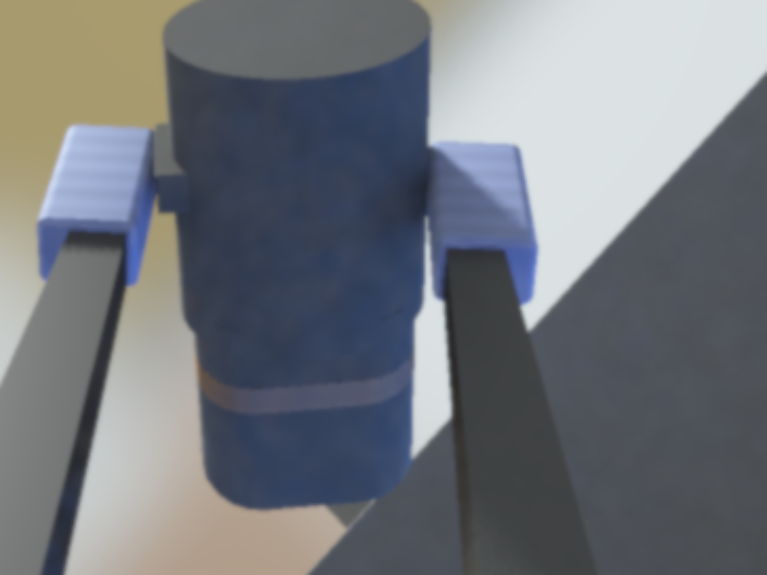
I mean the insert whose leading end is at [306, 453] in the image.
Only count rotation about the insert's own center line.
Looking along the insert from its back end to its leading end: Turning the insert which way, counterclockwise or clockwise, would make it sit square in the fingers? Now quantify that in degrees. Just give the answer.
7.6° clockwise
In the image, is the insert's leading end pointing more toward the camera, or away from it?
away
